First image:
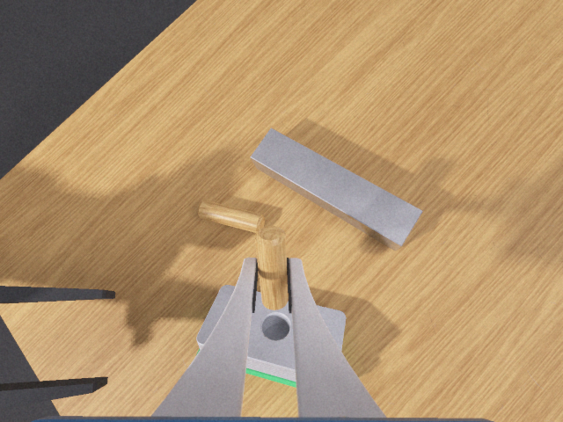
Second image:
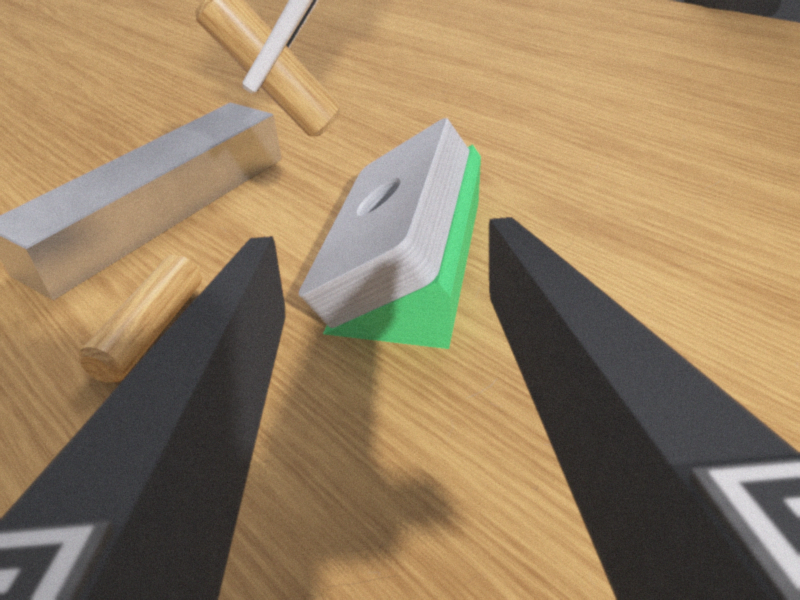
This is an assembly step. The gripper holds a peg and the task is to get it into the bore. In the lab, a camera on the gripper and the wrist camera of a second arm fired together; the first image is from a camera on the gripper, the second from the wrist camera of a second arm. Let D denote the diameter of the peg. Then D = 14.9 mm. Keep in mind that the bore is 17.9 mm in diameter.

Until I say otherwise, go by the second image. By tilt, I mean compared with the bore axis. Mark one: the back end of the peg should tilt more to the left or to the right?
right
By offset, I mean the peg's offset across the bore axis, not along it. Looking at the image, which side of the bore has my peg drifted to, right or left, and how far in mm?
Right, 2.0 mm
